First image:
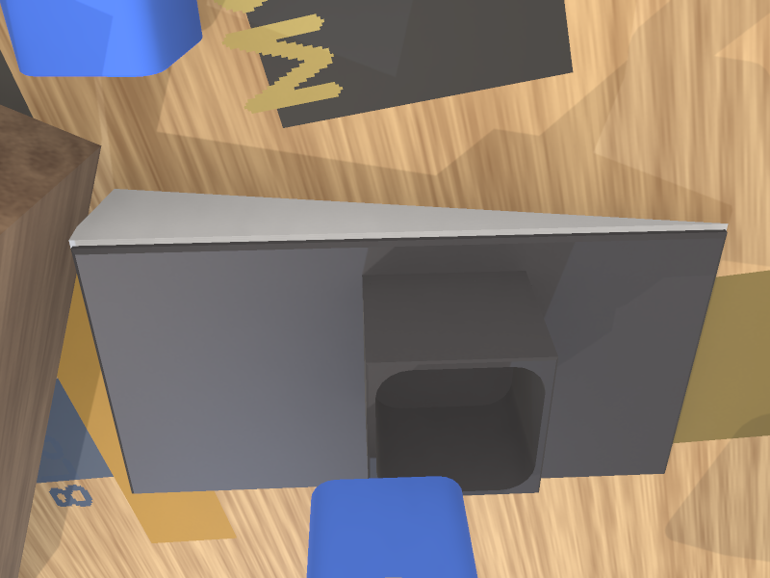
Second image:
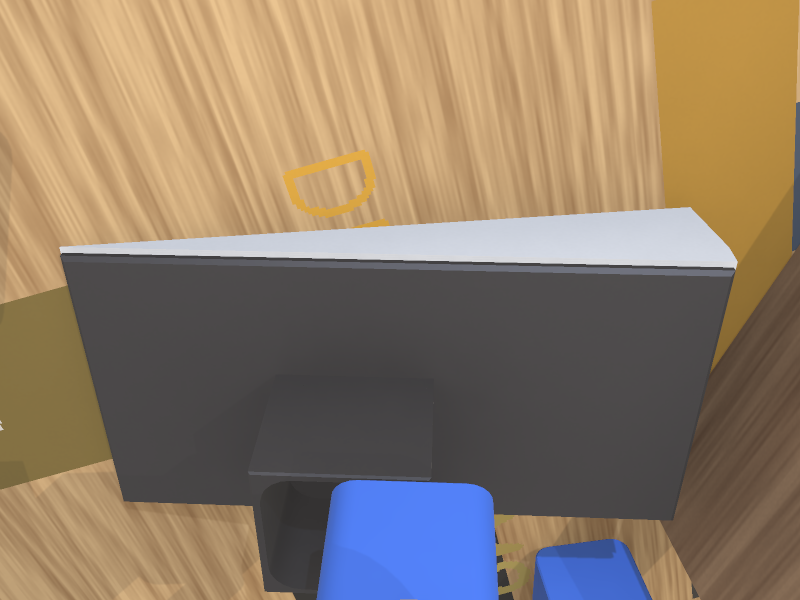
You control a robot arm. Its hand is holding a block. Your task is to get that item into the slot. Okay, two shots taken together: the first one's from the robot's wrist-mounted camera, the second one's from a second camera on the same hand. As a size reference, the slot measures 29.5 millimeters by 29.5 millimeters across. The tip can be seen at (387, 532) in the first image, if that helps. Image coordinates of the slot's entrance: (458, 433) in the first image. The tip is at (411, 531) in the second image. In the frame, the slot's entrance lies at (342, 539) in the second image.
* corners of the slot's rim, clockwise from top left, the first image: (374, 371), (548, 365), (532, 488), (376, 494)
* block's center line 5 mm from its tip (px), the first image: (388, 554)
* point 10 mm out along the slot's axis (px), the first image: (465, 474)
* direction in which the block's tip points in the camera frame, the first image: [-0.04, -0.47, 0.88]
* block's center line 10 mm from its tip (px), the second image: (409, 584)
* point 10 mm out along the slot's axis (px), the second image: (336, 584)
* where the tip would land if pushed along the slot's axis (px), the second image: (413, 488)
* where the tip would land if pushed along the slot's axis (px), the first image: (384, 491)
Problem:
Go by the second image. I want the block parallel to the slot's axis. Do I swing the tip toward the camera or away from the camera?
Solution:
away
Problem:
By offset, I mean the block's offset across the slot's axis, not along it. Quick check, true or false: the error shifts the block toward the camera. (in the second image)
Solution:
True
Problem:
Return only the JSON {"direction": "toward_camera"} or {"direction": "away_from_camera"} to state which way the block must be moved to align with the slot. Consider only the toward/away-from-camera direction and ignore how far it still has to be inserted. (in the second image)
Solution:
{"direction": "away_from_camera"}
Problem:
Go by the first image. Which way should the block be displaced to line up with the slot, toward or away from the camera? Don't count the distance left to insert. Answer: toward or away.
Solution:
toward
